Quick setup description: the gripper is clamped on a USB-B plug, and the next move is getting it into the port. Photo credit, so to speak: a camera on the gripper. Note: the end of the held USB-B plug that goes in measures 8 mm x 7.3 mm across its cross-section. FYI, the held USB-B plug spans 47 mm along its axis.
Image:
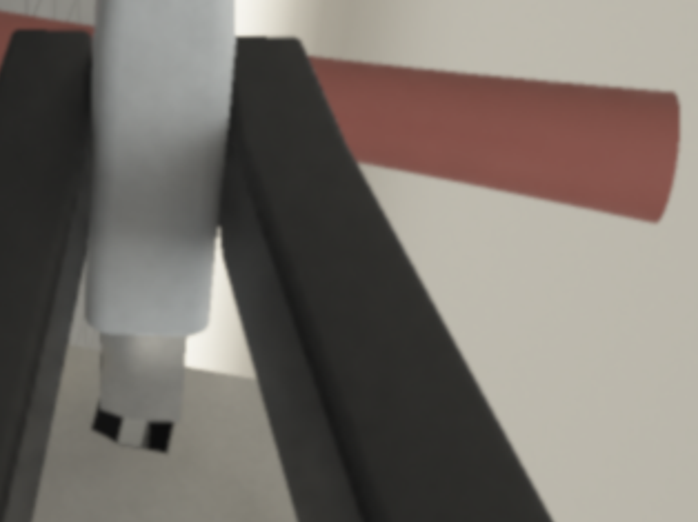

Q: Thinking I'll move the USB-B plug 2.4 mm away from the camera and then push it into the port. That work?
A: Not yet. Roll the USB-B plug 11 degrees clockwise, as seen from its tail end. Then make that move, and push it straight in.

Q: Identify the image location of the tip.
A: (139, 391)

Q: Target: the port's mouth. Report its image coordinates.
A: (135, 415)

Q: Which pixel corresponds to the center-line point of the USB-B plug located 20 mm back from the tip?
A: (150, 220)

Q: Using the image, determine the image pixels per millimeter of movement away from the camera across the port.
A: 7.4

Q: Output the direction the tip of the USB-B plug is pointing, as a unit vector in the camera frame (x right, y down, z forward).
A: [0.00, 0.86, 0.52]

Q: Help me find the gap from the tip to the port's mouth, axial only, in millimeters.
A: 5.5

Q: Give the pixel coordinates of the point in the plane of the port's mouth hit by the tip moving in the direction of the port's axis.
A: (135, 433)

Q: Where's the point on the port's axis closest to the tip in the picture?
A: (138, 373)

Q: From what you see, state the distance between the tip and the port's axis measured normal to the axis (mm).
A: 2.4
